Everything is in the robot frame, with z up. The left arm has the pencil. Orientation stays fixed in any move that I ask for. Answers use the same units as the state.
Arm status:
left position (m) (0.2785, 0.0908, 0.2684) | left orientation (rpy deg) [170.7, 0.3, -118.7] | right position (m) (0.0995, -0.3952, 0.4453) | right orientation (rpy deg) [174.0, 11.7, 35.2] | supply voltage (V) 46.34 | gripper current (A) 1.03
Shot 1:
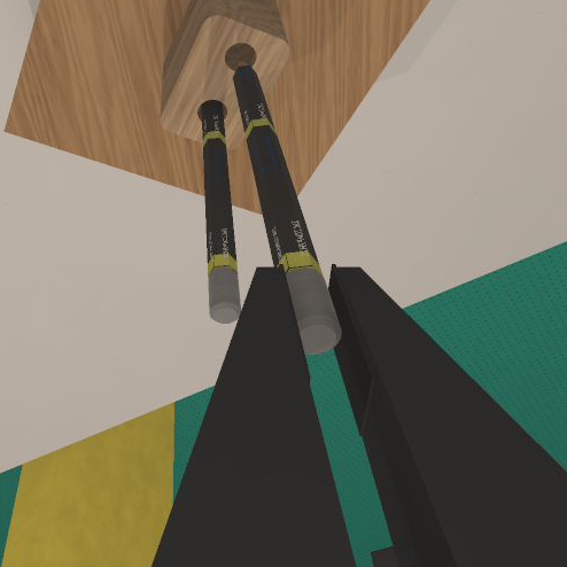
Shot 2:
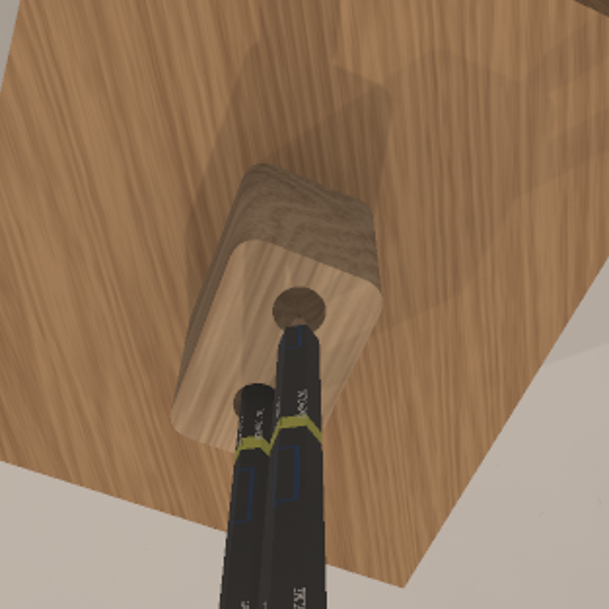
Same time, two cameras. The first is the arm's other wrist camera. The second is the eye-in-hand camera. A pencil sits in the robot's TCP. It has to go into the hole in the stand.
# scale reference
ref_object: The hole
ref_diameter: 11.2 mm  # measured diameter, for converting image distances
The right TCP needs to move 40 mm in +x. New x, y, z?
(0.1395, -0.3952, 0.4453)
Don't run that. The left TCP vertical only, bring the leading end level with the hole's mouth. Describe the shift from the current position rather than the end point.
(0.0000, 0.0000, -0.0014)
